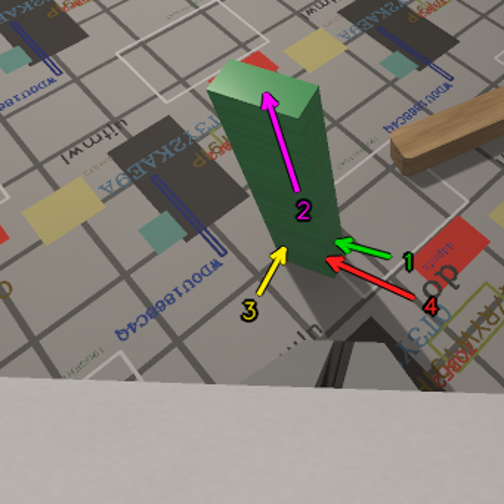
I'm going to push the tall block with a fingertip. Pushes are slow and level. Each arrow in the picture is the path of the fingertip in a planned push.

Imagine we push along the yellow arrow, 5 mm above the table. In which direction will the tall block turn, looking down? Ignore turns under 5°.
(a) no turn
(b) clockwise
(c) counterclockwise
b
